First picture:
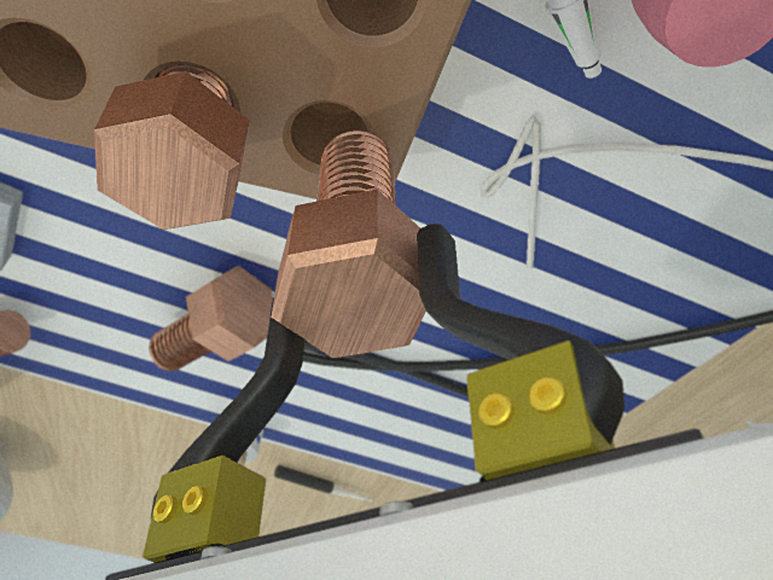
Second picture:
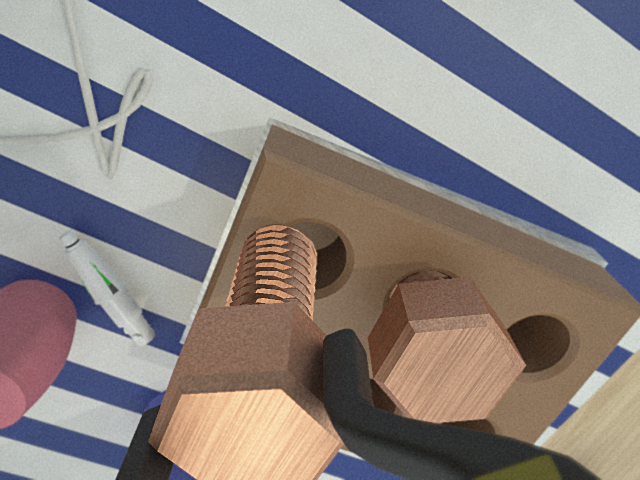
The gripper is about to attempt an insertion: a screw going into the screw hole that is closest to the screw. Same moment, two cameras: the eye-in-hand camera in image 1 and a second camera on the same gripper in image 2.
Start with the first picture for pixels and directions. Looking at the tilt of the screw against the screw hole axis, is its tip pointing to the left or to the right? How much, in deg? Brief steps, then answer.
Tip at (357, 160)
50 mm back along its center line: (353, 283)
If it were straight, that would be at (351, 303)
The difference has a component of 0.3 px to the right
At about 4.55 px/mm, that's 0.3 / 4.55 = 0.1 mm
Its tail end leans asin(0.1 / 50) = 0° that way
=> 0°
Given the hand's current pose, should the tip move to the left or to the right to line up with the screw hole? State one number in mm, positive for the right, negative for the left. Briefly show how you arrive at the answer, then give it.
Tip at (357, 160), screw hole at (329, 140)
Gap along the axis ≈ 4.5 mm
Pushed straight in, it lands at (358, 150)
Its miss has a component of 29.5 px to the right
Scale that way ≈ 3.63 px/mm
Offset = 29.5 / 3.63 = 8.1 mm
=> -8.1
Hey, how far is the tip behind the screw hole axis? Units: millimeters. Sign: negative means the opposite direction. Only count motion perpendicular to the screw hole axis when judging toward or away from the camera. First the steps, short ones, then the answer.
The first picture: tip at (357, 160), screw hole at (329, 140)
The second picture: tip at (279, 254), screw hole at (307, 260)
Let g be the gap along the axis, d the offset away from the first picture's camera, and s the offset to the right in the first picture
s ≈ 8.1 mm
In the first picture it looks 4.5 mm out along the axis: 0.6 g + 0.8 d - 0.03 s = 4.5
In the second picture it looks -1.3 mm out along the axis: 0.47 g - 0.87 d - 0.15 s = -1.3
Solving: g = 4.5 mm, d = 2.5 mm
=> 2.5
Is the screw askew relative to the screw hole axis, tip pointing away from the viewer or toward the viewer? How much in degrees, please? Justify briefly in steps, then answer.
If it were straight, the screw would be seen about 39° from end-on
It's seen about 31° from end-on
Its tail end leans 39 - 31 = 8° toward the viewer, so its tip points away from the viewer
=> away, 8°
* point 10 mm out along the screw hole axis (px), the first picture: (327, 163)
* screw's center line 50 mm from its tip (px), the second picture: (253, 408)
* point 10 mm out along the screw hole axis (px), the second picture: (307, 278)
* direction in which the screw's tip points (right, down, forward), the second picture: [0.03, -0.54, 0.84]
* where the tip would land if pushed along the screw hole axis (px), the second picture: (280, 246)
